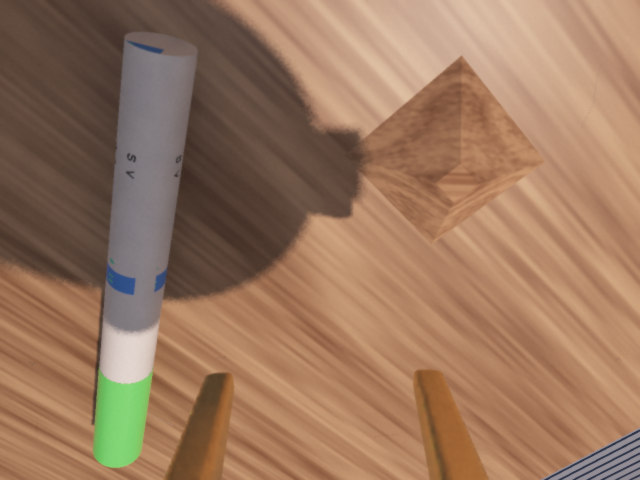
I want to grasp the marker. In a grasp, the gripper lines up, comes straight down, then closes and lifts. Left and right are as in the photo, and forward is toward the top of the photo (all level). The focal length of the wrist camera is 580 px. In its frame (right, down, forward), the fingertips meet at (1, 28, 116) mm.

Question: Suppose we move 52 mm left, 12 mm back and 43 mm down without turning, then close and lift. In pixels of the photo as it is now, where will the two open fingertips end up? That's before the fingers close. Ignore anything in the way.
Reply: (65, 300) and (196, 298)

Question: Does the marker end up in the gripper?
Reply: No.

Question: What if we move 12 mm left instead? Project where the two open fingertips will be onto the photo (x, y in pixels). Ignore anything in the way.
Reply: (172, 382) and (352, 379)

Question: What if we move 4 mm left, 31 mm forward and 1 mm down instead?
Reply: (198, 246) and (405, 242)

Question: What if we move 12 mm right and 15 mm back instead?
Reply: (296, 432) and (464, 430)
